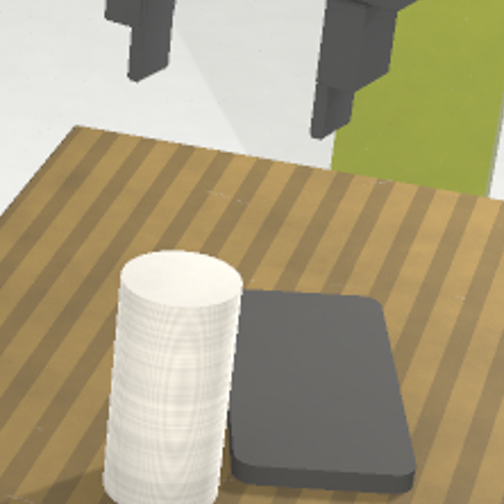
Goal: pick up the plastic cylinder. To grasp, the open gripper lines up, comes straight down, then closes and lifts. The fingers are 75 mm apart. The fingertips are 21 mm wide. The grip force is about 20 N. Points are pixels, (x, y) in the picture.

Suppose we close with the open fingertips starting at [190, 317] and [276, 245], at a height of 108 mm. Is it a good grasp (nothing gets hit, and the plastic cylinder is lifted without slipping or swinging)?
No.
